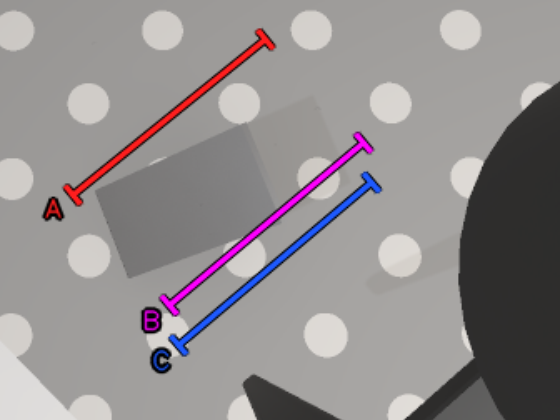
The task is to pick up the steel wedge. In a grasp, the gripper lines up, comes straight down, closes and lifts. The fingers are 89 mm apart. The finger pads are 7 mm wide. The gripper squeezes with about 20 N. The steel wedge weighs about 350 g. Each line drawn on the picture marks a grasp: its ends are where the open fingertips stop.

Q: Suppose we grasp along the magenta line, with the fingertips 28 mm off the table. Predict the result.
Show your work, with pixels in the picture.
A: Open fingertips: [169, 305] and [363, 142]
Way in: clear.
The fingers overlap it by 16 mm from their tips.
They only catch its edge, so the first finger pushes it aside.
Answer: A finger catches its edge, and pushes it aside.
